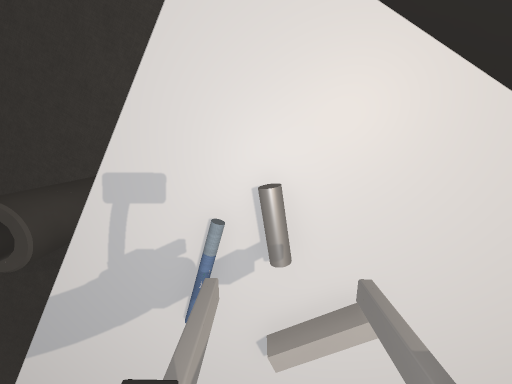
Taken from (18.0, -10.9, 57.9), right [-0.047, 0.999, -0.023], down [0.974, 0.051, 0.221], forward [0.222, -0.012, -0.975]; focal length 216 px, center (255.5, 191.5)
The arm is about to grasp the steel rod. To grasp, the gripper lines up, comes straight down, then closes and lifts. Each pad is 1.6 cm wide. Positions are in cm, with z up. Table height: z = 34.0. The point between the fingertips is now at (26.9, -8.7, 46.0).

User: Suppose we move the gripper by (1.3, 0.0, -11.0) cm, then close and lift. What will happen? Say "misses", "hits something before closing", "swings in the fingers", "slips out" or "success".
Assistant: success

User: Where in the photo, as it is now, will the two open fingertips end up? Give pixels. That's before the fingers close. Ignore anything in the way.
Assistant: (237, 235) and (313, 236)

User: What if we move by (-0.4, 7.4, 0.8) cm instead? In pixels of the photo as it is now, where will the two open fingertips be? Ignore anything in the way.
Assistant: (343, 299) and (493, 301)

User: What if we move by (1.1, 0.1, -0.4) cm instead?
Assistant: (221, 299) and (353, 301)
